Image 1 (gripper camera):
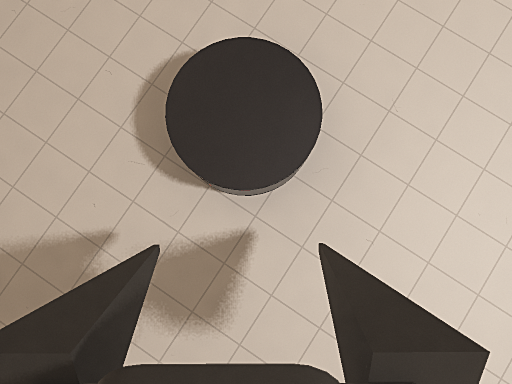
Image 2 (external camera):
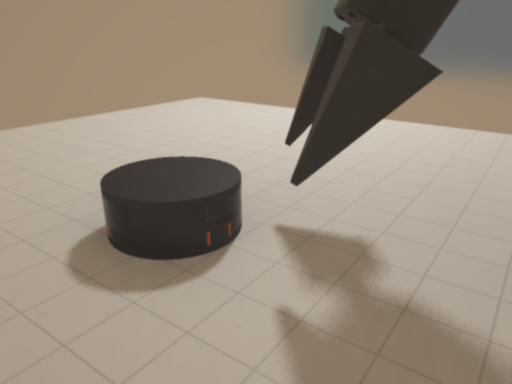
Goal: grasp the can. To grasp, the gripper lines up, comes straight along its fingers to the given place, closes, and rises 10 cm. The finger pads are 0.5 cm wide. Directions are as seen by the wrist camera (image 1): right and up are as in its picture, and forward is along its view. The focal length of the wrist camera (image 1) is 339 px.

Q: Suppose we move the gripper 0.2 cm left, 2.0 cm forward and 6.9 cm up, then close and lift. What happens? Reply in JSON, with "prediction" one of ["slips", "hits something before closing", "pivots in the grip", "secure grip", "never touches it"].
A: {"prediction": "hits something before closing"}

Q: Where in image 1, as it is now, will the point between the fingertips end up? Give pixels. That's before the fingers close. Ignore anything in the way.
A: [236, 113]

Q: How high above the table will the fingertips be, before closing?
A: 3.4 cm
